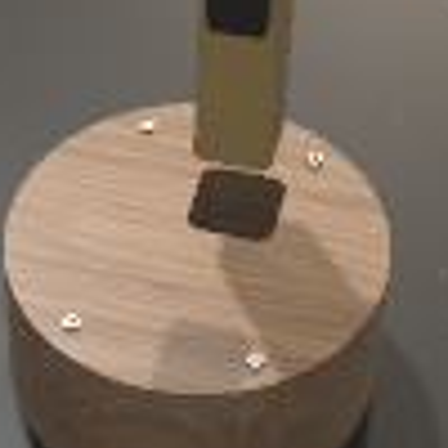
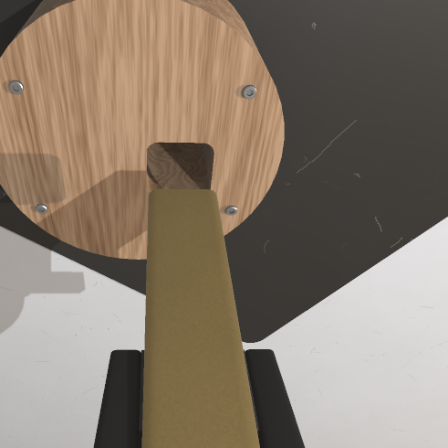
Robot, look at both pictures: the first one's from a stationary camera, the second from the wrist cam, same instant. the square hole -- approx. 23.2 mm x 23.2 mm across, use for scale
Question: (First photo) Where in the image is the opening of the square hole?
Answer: (237, 203)
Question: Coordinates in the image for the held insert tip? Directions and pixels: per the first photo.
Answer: (239, 141)
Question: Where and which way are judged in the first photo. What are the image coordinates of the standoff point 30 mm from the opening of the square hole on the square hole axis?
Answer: (241, 123)
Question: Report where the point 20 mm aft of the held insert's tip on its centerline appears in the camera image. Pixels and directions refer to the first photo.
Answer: (242, 85)
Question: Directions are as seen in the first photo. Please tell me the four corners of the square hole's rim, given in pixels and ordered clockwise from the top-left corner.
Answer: (205, 164), (289, 180), (270, 244), (183, 226)
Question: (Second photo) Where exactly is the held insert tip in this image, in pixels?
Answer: (181, 213)
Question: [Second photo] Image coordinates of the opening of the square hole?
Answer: (179, 171)
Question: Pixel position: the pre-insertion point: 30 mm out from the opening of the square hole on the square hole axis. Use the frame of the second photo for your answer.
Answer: (183, 228)
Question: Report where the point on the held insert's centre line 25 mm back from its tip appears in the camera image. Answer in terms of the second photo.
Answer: (185, 273)
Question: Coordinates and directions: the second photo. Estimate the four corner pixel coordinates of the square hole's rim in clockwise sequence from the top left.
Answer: (145, 142), (215, 143), (209, 198), (146, 198)
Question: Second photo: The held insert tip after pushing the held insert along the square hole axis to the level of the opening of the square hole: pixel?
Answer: (178, 171)
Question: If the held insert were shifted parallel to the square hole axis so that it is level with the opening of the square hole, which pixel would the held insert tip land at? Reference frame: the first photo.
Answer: (235, 203)
